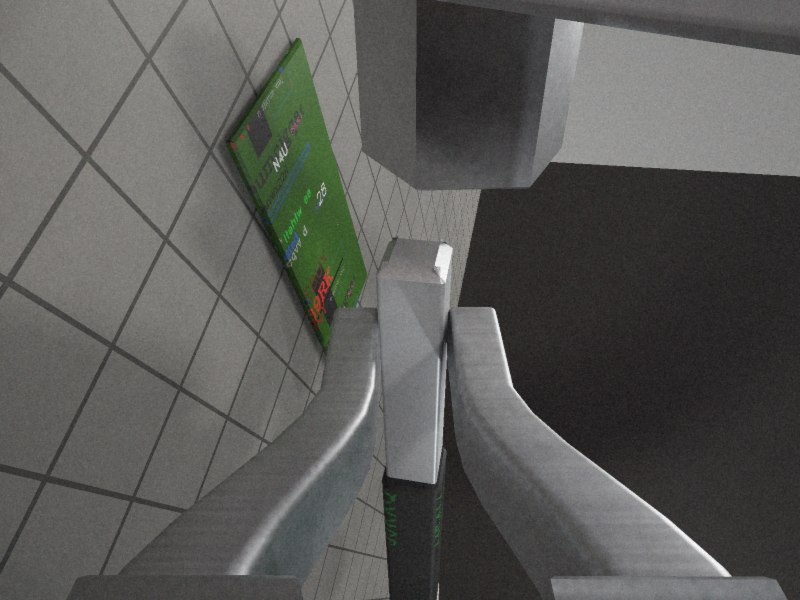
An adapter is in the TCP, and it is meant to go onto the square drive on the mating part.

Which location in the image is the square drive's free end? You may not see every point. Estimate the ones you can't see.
(415, 251)
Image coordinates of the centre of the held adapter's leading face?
(461, 152)
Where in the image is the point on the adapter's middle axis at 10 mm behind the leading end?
(467, 57)
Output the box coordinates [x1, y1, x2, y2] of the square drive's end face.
[381, 234, 447, 270]
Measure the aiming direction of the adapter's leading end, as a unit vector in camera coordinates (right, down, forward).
[0.01, 0.79, 0.61]
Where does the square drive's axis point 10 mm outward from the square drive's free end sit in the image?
(415, 184)
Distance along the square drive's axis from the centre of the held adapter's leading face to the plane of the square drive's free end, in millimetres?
16.0 mm
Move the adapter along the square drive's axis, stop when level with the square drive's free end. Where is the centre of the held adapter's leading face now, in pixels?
(455, 268)
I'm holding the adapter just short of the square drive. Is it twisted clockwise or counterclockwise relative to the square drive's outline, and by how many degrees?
Counterclockwise, 12 degrees.
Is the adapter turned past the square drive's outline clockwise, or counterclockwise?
counterclockwise
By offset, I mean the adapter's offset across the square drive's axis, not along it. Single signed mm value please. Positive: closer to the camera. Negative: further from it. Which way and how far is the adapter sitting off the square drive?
4.0
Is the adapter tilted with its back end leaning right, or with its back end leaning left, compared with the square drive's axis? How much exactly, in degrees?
0°
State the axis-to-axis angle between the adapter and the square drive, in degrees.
0°
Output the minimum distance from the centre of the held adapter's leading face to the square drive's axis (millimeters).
6.7 mm
